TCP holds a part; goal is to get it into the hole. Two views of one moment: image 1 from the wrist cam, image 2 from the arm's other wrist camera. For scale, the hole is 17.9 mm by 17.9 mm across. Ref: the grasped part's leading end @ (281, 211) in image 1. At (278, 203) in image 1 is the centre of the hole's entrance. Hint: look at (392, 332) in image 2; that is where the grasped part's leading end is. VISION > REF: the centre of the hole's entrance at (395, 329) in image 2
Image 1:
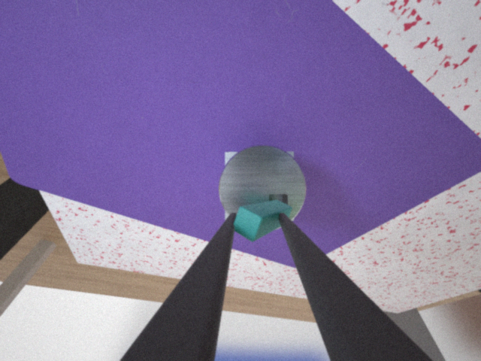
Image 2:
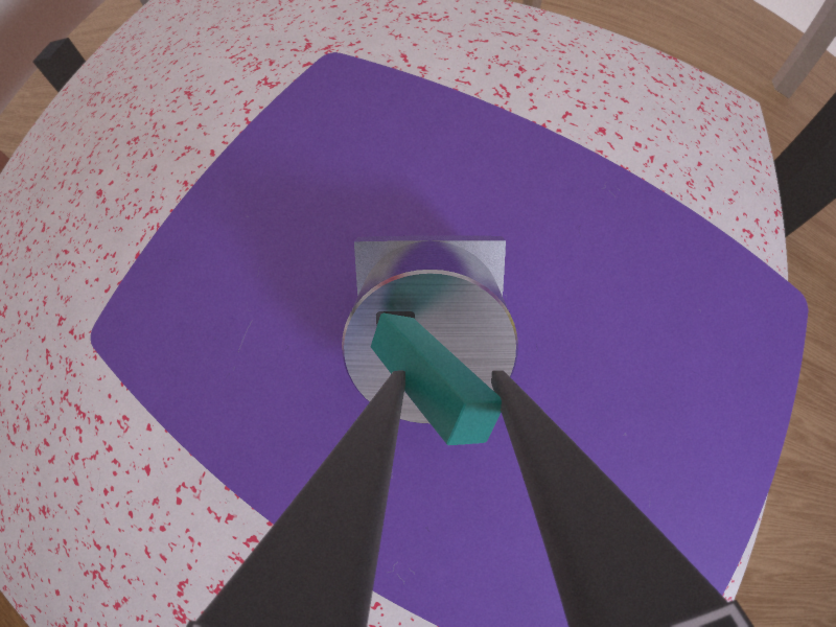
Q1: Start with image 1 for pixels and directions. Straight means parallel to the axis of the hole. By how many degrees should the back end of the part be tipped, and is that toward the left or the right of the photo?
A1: 28°, toward the right.

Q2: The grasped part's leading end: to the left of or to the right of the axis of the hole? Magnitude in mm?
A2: 0.2 mm right

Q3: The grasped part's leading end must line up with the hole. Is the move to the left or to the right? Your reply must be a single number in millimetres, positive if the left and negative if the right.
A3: 0.2

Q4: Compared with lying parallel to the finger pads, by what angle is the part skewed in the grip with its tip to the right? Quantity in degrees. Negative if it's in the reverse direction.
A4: 28

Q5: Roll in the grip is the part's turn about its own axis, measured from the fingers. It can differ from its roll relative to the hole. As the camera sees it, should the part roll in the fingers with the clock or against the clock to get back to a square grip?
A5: against the clock

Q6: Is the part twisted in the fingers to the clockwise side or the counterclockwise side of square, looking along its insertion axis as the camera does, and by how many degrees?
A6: the clockwise side, 22 degrees

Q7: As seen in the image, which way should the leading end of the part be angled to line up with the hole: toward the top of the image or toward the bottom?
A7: top

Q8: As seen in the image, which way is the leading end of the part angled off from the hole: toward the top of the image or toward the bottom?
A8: bottom

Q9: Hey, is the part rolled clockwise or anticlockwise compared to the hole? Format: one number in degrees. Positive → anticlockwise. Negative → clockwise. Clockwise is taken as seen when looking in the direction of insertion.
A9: -21

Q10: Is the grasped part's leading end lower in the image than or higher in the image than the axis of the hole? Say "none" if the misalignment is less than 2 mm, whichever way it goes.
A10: Lower

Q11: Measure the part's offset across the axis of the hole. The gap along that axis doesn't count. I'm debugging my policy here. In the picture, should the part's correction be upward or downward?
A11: Upward

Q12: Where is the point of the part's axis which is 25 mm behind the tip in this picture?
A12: (270, 215)

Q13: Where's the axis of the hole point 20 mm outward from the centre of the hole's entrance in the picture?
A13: (281, 206)

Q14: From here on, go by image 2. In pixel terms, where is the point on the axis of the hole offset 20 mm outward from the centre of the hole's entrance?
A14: (392, 350)

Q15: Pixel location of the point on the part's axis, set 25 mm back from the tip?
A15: (418, 361)

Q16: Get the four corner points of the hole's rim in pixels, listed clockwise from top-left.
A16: (375, 311), (414, 311), (415, 346), (377, 346)

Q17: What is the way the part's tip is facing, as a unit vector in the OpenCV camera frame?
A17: [-0.44, -0.37, 0.82]

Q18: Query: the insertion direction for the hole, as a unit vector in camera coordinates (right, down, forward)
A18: [0.04, -0.38, 0.92]

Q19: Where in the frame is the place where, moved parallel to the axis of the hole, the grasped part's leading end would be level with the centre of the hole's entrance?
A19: (395, 318)

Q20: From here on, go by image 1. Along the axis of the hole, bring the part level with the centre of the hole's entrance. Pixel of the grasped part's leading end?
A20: (278, 209)
